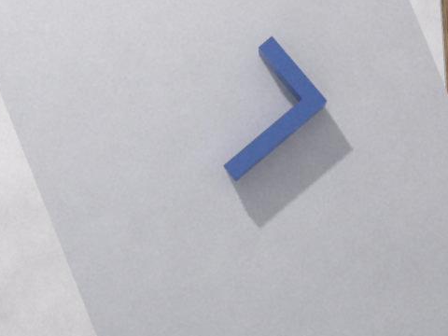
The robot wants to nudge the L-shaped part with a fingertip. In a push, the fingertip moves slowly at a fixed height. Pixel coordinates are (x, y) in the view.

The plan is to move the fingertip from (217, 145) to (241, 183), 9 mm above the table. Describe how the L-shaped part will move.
It slides, and turns counterclockwise by about 15° (seen from above).
